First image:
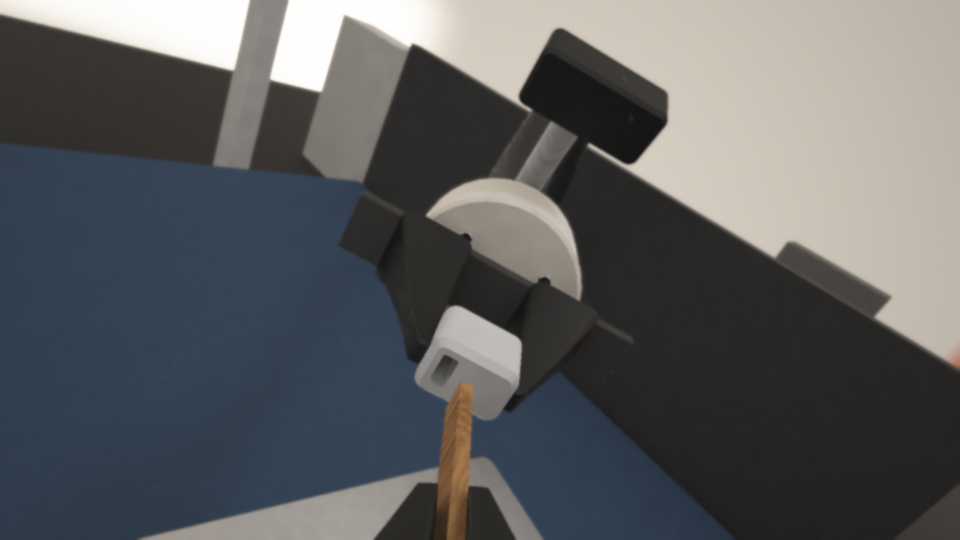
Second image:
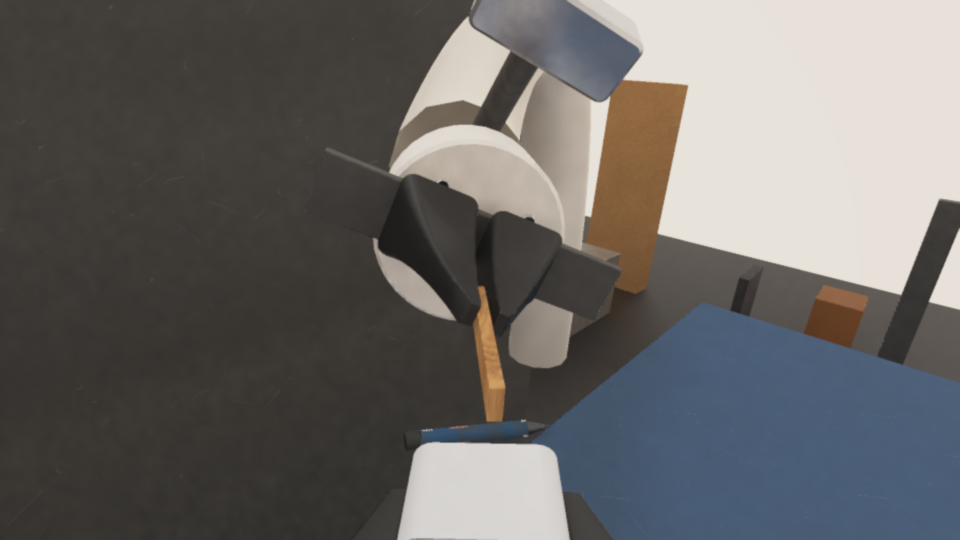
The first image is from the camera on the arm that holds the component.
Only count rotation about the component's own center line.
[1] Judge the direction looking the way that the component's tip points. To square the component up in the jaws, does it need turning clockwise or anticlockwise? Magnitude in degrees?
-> 20.8° anticlockwise
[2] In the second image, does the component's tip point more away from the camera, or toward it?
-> toward
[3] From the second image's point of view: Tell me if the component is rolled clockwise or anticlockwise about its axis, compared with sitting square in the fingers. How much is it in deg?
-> 20.8° anticlockwise
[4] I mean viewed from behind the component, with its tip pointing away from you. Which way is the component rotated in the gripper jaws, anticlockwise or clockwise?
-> clockwise
